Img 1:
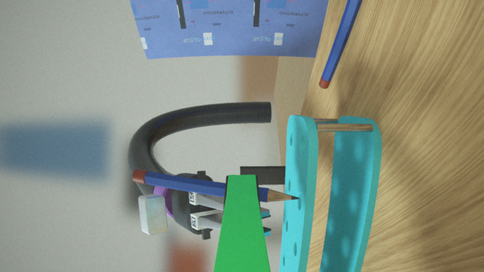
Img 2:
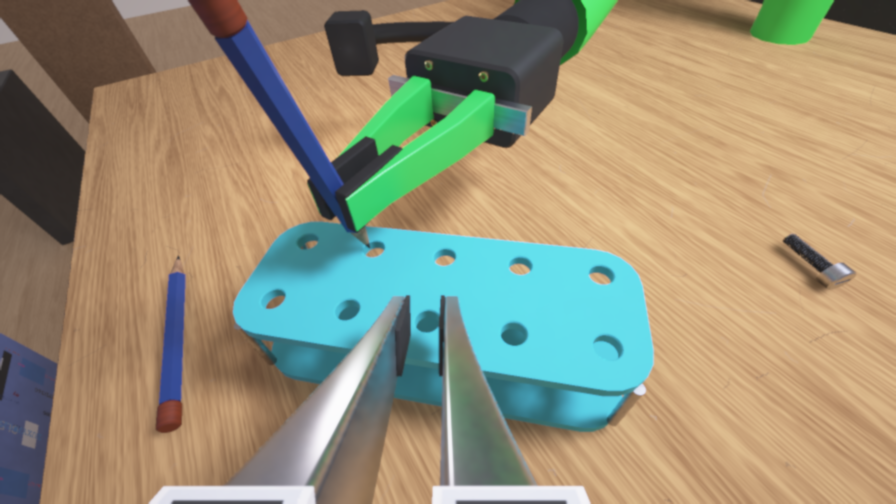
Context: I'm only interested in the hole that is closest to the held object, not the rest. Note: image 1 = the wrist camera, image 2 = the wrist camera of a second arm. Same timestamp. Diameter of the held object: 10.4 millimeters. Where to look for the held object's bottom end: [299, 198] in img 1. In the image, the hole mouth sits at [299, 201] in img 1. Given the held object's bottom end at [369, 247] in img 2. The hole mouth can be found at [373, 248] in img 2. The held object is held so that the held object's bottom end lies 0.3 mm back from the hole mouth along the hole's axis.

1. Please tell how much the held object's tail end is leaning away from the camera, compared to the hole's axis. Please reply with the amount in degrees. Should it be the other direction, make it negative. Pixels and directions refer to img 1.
10
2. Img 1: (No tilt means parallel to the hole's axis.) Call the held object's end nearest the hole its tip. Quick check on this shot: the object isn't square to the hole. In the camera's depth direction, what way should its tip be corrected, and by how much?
Away from the camera, 10°
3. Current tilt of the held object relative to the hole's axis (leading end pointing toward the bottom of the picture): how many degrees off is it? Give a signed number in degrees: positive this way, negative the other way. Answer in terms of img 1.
7
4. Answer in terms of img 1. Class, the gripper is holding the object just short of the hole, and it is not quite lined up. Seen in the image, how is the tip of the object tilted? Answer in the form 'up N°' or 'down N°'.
down 7°
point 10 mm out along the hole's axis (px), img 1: [284, 201]
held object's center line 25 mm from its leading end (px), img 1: [261, 194]
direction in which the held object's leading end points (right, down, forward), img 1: [0.98, 0.08, -0.19]
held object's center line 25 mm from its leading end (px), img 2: [351, 219]
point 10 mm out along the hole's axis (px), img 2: [369, 234]
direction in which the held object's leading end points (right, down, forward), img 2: [0.15, 0.51, 0.85]
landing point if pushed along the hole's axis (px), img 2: [369, 247]
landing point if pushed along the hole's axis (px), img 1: [299, 198]
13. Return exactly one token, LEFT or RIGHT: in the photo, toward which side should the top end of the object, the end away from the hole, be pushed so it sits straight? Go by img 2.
RIGHT
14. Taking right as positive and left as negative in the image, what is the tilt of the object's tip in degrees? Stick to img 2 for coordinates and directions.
9°
